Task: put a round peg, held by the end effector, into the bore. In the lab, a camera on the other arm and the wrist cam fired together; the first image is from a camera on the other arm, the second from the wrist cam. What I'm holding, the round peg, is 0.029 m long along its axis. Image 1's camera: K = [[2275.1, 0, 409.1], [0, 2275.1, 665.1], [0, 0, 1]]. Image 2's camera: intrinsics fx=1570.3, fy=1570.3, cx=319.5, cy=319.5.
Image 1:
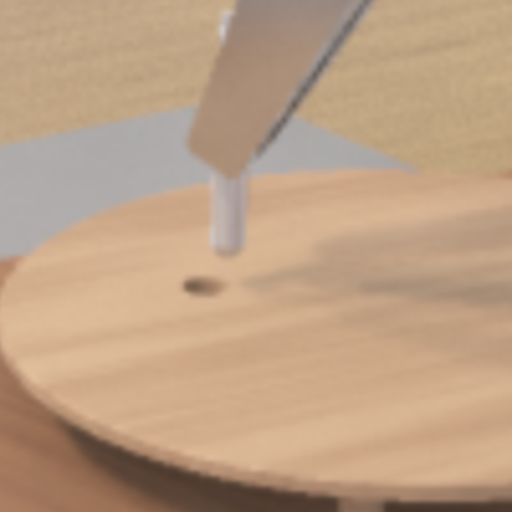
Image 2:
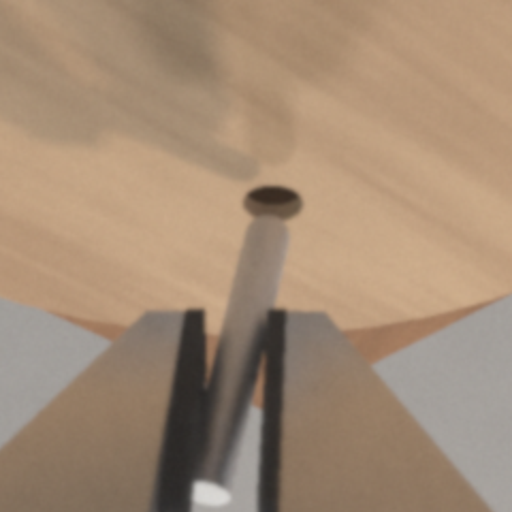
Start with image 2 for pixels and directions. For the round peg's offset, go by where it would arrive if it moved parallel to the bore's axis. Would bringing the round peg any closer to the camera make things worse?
Yes
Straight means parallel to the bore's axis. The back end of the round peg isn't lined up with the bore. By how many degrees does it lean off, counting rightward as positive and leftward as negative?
-10°
